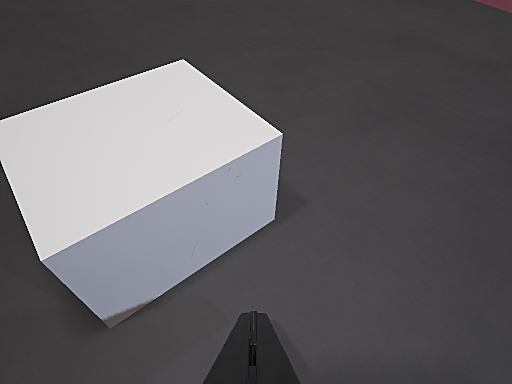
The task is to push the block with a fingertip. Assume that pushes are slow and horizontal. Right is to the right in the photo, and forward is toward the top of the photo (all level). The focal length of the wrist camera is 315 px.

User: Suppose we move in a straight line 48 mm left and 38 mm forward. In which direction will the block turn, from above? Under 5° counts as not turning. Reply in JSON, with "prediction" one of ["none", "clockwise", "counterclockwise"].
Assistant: {"prediction": "clockwise"}

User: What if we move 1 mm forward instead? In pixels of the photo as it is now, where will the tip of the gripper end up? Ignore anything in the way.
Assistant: [253, 318]

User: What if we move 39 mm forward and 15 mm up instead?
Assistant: [254, 198]
